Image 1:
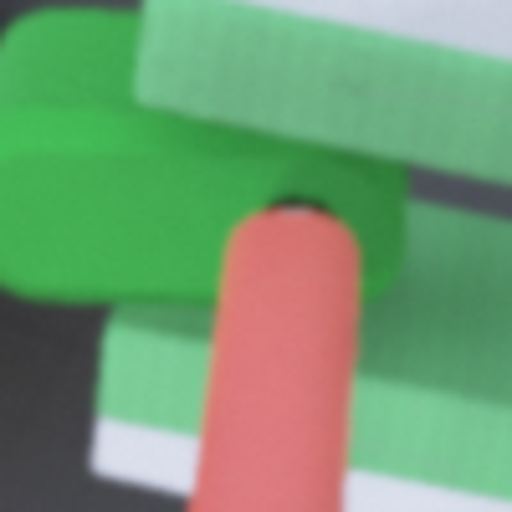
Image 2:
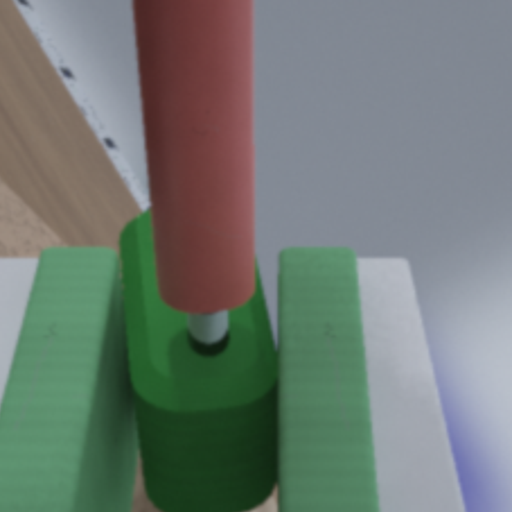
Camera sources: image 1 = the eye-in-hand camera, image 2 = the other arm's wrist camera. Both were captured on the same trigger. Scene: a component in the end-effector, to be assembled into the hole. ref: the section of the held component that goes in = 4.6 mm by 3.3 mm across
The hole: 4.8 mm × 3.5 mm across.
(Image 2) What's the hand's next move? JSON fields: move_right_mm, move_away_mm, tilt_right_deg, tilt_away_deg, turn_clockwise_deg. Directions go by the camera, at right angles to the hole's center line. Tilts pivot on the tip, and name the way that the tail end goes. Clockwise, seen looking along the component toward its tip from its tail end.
{"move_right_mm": 0.0, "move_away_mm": 0.0, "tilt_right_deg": 0, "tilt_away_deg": 0, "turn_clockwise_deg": 0}
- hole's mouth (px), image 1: (298,223)
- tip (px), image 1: (297,234)
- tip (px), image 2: (207,324)
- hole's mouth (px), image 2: (208,336)
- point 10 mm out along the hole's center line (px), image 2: (203,241)
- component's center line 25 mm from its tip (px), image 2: (194,44)
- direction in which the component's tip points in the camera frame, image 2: [-0.01, 0.70, 0.72]
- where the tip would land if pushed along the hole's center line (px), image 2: (208,336)
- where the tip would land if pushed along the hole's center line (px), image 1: (298,223)
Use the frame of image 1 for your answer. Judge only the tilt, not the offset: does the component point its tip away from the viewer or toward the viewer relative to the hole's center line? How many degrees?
0°
